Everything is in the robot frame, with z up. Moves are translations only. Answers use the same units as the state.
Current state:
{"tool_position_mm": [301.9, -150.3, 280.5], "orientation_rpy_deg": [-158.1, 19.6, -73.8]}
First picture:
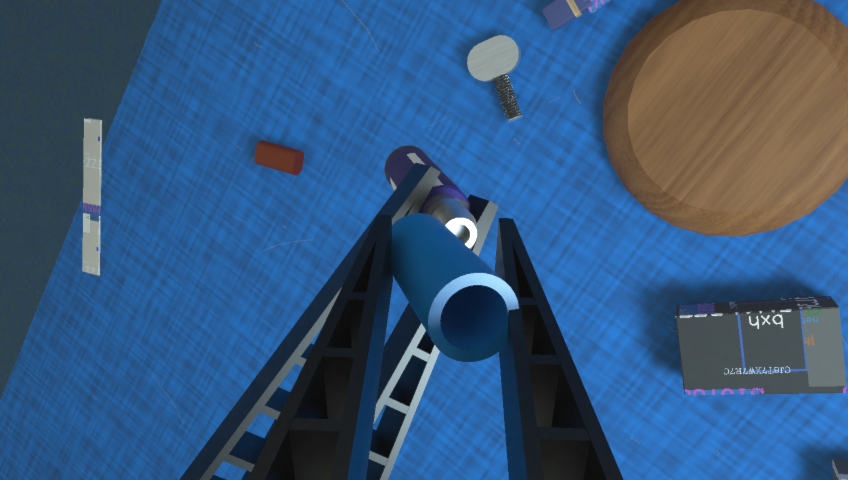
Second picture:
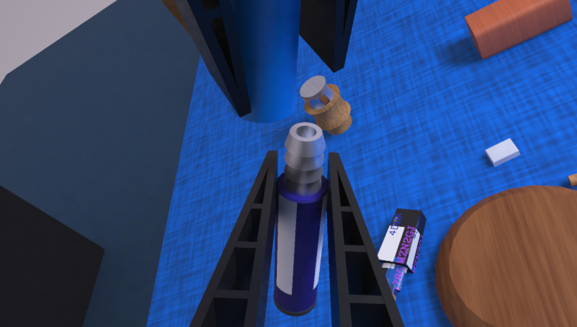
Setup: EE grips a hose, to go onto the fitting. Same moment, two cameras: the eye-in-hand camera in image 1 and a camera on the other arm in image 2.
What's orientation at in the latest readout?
[-158.1, 19.6, -73.8]
